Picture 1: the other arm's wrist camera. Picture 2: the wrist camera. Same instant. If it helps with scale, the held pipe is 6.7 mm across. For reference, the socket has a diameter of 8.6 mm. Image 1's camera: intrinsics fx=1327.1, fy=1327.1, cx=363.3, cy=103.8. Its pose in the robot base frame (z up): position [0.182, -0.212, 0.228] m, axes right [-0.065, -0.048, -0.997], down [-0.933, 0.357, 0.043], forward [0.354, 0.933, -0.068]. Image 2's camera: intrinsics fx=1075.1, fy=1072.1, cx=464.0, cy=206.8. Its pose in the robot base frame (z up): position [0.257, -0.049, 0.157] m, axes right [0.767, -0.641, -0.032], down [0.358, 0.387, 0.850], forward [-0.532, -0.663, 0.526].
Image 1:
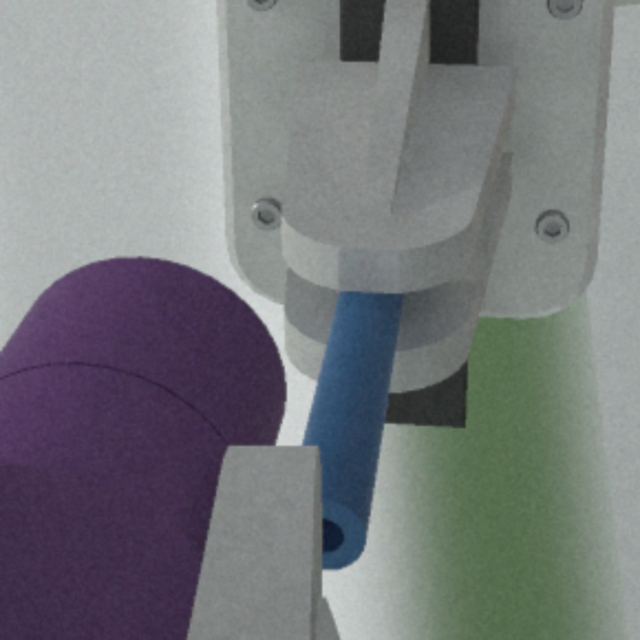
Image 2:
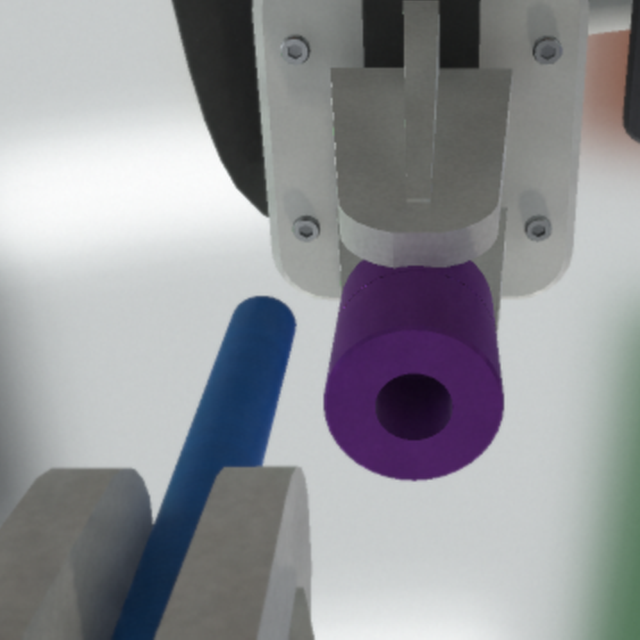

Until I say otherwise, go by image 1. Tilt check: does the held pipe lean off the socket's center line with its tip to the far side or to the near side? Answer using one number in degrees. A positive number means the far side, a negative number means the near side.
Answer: 0
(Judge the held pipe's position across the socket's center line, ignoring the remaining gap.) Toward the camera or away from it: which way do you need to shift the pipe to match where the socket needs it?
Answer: Toward
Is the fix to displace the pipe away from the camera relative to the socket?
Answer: No
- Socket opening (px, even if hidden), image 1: (150, 378)
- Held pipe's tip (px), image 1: (323, 535)
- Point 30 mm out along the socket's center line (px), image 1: (231, 204)
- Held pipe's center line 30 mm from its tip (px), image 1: (363, 337)
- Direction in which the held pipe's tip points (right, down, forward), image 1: [-0.10, 0.35, -0.93]
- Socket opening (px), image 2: (414, 407)
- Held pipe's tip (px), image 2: (263, 324)
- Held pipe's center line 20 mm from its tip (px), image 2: (230, 433)
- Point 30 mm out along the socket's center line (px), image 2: (408, 598)
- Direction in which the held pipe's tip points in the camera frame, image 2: [-0.03, -0.37, 0.93]
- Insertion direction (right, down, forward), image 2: [-0.03, -0.37, 0.93]
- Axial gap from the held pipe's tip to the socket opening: 3.2 mm
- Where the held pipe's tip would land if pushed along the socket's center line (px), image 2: (268, 310)
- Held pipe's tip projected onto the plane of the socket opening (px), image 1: (318, 563)
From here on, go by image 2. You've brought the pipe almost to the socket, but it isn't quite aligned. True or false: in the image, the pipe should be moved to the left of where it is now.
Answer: False
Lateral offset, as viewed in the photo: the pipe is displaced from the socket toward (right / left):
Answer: Left
